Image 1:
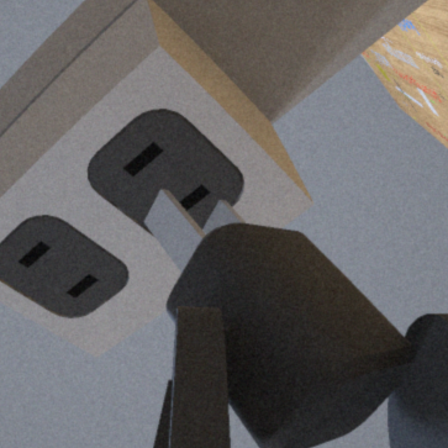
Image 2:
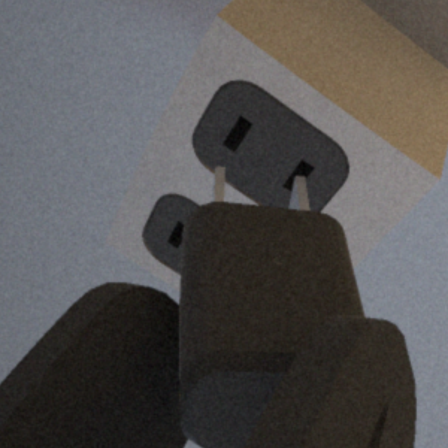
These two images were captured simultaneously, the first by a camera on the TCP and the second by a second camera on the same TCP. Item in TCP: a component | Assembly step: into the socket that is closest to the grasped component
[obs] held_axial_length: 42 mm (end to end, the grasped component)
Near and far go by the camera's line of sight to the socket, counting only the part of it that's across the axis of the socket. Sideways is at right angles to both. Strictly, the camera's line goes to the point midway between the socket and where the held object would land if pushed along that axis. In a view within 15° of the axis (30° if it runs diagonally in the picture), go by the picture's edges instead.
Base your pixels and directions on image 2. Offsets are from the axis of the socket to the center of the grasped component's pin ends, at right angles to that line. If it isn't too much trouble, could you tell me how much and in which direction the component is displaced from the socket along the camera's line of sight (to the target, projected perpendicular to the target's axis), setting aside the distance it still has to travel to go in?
2 mm toward the camera
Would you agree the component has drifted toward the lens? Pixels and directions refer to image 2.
Yes
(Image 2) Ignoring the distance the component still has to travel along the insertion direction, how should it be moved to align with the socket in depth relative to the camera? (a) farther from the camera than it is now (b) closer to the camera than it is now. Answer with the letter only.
a
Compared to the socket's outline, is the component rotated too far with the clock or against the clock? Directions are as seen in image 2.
against
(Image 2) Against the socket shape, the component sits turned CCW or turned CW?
CCW
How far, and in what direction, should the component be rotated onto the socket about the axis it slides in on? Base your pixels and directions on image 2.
19 degrees clockwise
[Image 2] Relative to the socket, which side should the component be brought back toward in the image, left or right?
Left
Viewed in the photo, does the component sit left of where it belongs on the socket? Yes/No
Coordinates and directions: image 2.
No
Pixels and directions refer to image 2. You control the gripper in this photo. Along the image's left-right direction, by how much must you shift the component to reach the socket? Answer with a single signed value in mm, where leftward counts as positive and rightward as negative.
+1 mm
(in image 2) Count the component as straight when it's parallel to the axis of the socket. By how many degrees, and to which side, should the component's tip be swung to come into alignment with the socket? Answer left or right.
18 degrees, right
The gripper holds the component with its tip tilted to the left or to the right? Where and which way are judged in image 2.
The tip is tilted to the left.
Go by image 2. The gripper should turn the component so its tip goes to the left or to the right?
So the tip goes to the right.
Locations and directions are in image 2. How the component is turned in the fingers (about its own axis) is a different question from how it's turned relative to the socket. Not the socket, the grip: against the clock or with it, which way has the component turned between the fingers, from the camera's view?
with
